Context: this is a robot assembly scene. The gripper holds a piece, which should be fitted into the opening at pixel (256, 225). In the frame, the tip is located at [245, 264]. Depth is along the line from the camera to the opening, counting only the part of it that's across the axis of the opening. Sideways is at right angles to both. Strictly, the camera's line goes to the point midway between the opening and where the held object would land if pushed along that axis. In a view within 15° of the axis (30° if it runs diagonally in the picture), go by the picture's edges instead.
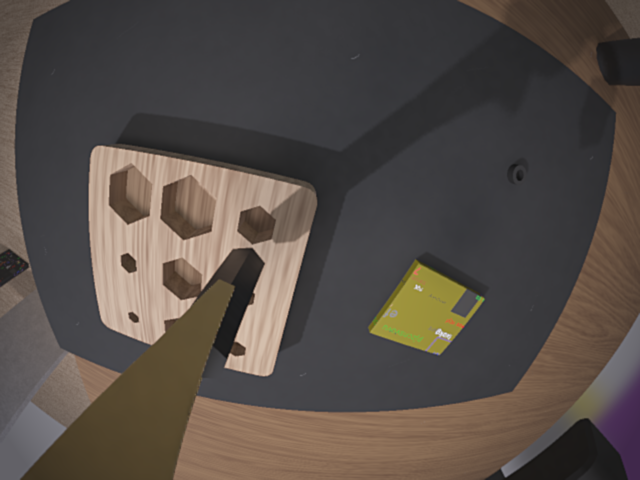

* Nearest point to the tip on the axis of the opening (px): [249, 236]
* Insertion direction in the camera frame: [-0.05, -0.35, 0.94]
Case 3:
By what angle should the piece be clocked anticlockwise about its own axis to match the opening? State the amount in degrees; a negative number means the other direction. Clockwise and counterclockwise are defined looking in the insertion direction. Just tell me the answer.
+11
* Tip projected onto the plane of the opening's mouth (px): [251, 250]
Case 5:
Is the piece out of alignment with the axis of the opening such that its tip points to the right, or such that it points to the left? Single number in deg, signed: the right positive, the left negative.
+2
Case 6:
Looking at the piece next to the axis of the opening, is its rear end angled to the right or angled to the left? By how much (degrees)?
Left, 2°
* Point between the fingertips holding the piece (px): [217, 309]
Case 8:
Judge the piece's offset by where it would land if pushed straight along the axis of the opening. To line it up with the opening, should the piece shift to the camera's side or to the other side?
the camera's side
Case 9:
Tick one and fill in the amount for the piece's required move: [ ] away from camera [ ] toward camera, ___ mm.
Toward camera, 15.5 mm
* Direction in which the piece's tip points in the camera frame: [-0.01, -0.34, 0.94]
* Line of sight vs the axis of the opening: 20°
